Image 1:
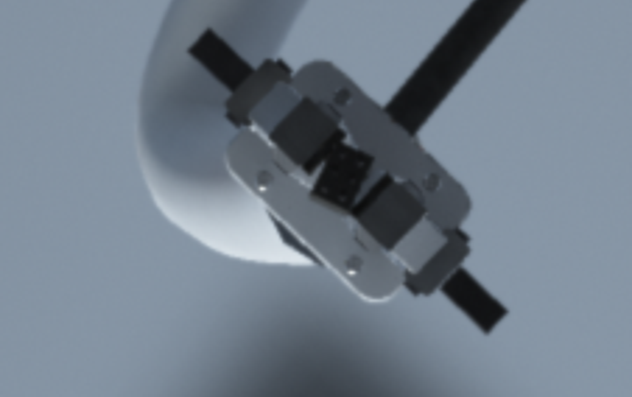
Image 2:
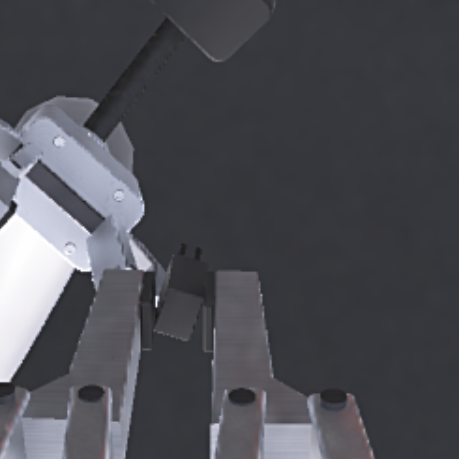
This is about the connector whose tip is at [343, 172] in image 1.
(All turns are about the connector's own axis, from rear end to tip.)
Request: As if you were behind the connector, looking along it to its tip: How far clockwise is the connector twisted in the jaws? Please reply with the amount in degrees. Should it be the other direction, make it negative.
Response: 17

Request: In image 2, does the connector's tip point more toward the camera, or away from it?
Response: away

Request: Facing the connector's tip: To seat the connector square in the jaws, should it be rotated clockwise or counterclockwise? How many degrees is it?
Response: 17° clockwise

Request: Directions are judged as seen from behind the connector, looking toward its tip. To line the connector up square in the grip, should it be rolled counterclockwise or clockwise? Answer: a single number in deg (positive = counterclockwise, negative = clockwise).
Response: 17
